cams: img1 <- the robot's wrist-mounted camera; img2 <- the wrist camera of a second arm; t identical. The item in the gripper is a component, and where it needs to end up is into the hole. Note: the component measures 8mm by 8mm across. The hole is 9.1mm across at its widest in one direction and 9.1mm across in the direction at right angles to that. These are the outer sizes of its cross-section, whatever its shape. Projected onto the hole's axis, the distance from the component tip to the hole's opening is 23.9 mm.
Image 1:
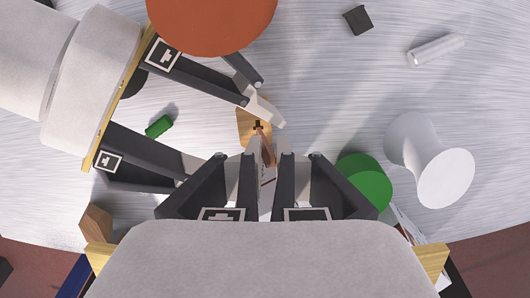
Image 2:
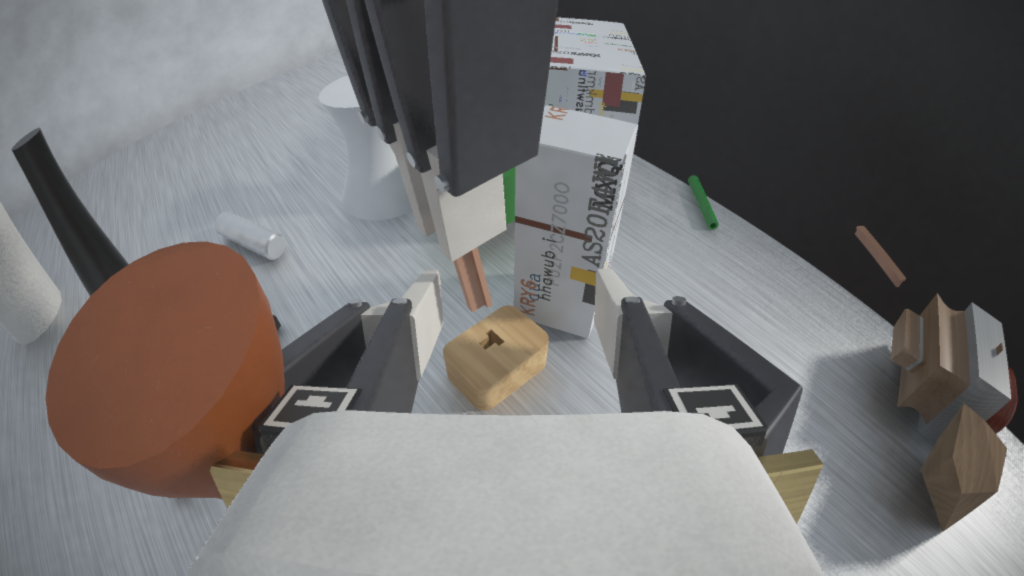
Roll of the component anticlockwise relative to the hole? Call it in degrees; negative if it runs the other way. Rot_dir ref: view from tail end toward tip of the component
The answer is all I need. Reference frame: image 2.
-4.4

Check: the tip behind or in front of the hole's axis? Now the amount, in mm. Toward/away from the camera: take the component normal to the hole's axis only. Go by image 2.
In front, 0.4 mm

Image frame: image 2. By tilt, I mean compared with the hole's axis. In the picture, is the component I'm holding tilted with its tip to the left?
No

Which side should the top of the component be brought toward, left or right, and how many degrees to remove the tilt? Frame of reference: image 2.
Right, 9.4°

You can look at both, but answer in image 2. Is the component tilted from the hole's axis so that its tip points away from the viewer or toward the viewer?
Toward

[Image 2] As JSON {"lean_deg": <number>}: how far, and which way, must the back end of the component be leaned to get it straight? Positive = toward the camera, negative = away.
{"lean_deg": 7.7}
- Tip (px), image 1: (258, 131)
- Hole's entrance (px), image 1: (257, 124)
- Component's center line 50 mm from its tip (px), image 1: (270, 157)
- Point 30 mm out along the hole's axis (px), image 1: (255, 139)
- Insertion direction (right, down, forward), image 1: [0.02, -0.44, 0.90]
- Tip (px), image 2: (478, 305)
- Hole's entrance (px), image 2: (490, 340)
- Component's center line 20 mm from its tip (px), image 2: (467, 265)
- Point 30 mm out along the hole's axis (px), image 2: (487, 294)
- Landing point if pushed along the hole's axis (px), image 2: (481, 342)
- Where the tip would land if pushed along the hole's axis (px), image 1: (259, 121)
